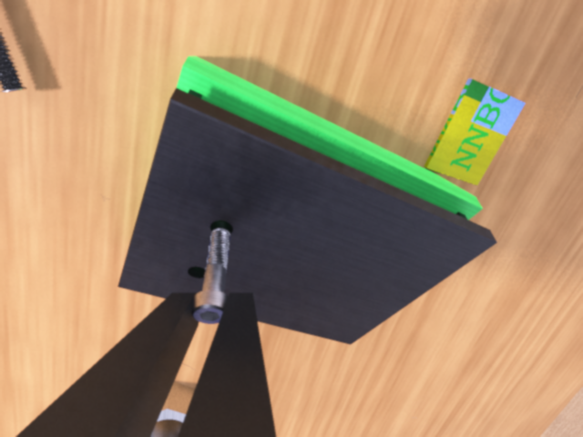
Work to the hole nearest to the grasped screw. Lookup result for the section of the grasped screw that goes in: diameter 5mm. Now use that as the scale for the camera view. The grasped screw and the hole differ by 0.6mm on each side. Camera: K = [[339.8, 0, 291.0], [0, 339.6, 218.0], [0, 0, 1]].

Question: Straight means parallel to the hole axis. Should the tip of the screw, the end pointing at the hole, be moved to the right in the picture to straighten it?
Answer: Yes
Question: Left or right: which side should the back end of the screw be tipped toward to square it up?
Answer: Left
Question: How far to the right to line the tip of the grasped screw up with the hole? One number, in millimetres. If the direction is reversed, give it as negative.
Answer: -0.1
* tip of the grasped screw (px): (220, 234)
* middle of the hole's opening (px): (221, 228)
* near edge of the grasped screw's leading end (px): (222, 228)
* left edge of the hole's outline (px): (210, 226)
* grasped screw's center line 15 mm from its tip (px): (214, 282)
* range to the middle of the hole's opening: 9.3 cm
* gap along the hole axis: 2.3 mm
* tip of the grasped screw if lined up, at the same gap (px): (220, 234)
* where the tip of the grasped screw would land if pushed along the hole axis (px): (222, 228)
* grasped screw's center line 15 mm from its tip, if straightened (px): (211, 282)
